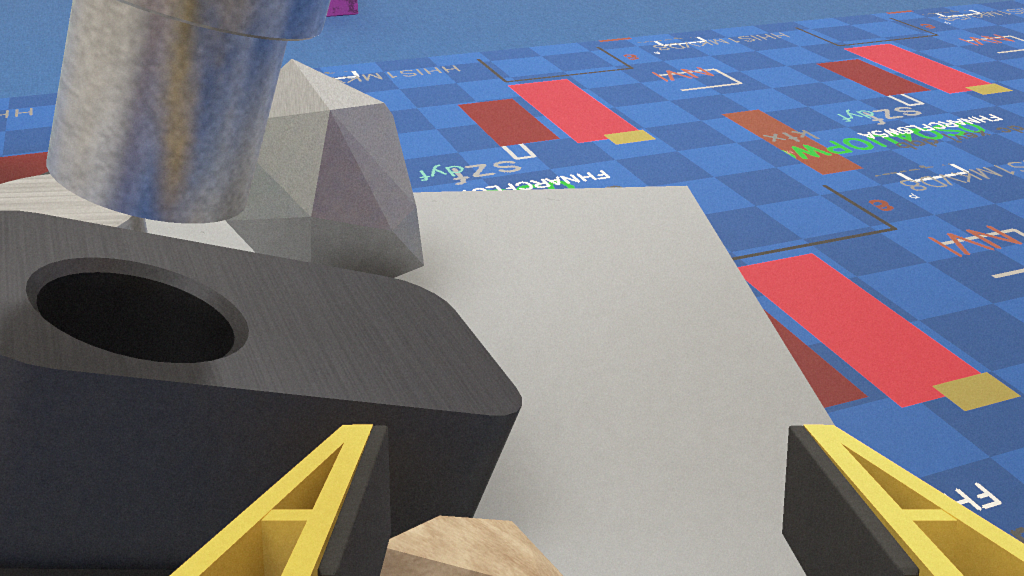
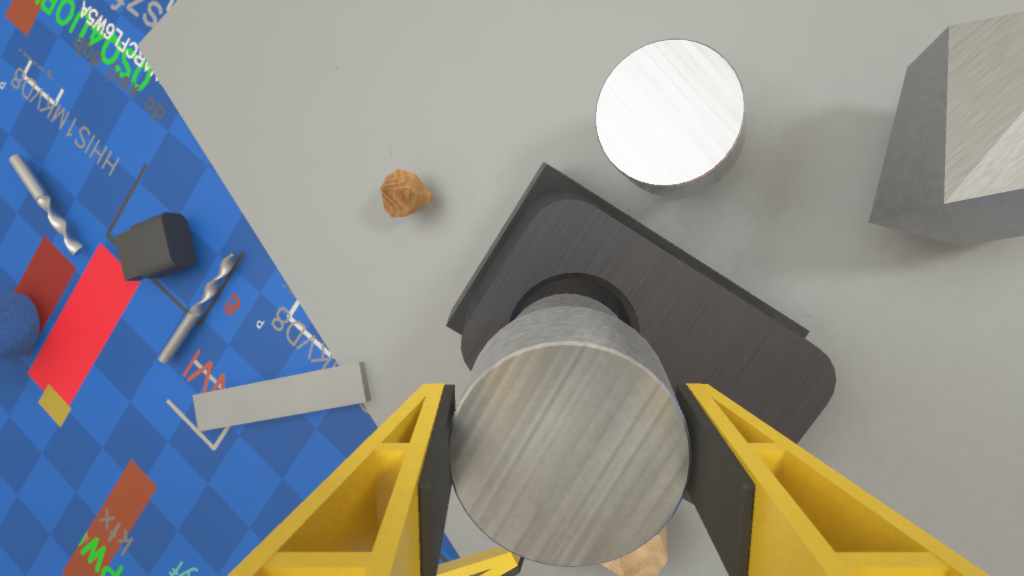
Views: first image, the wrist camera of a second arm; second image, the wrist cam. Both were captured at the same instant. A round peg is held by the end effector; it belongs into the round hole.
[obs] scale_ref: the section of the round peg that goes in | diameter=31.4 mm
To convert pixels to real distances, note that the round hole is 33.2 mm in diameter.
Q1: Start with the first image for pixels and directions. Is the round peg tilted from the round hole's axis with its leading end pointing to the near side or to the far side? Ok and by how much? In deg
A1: 3° to the far side
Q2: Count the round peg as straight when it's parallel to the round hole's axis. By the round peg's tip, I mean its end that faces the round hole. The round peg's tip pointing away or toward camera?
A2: away
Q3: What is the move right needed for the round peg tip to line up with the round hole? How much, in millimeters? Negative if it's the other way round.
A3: 4.2
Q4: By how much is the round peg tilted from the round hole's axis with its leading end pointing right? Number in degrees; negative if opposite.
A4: 3
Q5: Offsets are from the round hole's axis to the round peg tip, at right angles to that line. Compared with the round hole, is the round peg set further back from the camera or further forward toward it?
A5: Further forward
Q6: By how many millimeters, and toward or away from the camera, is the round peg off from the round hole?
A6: 0.9 mm toward the camera.
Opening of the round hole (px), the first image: [142, 306]
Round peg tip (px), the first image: [150, 180]
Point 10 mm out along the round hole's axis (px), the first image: [157, 255]
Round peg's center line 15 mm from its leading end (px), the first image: [168, 94]
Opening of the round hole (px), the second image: [573, 338]
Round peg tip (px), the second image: [567, 355]
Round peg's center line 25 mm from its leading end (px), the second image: [567, 392]
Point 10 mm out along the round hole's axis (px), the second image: [576, 348]
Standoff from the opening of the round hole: 23.2 mm
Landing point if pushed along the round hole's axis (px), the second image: [560, 329]
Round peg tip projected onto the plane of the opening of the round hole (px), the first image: [116, 303]
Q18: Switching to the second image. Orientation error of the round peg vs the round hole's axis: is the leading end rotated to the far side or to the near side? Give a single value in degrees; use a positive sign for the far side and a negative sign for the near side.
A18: 1
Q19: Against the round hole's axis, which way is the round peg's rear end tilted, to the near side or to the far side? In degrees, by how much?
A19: 1° to the near side
